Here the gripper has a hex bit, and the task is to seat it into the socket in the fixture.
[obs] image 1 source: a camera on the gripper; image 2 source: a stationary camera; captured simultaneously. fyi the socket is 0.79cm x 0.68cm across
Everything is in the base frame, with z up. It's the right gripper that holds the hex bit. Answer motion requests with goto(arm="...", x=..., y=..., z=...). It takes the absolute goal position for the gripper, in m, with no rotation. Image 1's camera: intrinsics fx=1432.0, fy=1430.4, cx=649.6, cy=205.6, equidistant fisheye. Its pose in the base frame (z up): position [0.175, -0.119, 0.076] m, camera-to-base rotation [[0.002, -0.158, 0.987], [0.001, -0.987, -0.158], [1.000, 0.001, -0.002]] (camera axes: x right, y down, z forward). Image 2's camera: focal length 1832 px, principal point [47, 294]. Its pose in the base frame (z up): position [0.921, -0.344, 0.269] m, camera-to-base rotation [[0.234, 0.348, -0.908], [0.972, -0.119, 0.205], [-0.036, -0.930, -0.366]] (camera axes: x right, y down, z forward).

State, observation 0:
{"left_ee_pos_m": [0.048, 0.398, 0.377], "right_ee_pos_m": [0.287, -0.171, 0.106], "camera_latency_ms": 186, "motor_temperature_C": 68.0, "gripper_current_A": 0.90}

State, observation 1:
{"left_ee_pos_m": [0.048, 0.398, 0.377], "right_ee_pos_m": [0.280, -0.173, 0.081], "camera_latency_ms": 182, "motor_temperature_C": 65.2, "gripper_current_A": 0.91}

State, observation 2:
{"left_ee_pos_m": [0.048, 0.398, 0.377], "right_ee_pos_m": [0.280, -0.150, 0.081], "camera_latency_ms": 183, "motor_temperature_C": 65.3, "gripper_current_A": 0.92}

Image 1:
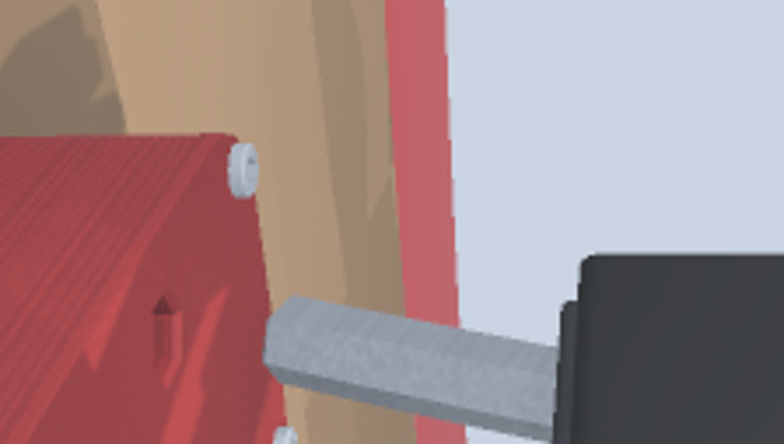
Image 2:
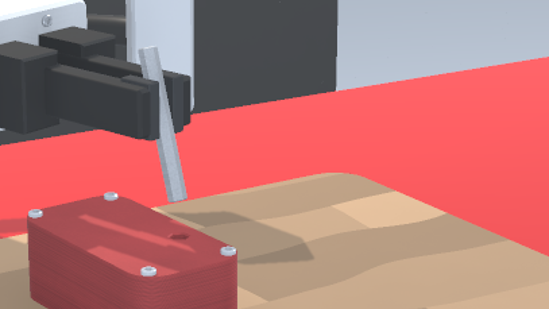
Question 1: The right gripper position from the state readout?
[0.280, -0.150, 0.081]
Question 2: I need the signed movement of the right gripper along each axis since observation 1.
[0.000, 0.023, 0.000]
